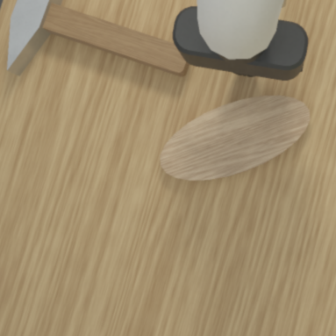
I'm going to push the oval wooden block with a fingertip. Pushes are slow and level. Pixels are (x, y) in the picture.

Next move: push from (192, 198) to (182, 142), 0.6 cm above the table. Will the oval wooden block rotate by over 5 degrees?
Yes.
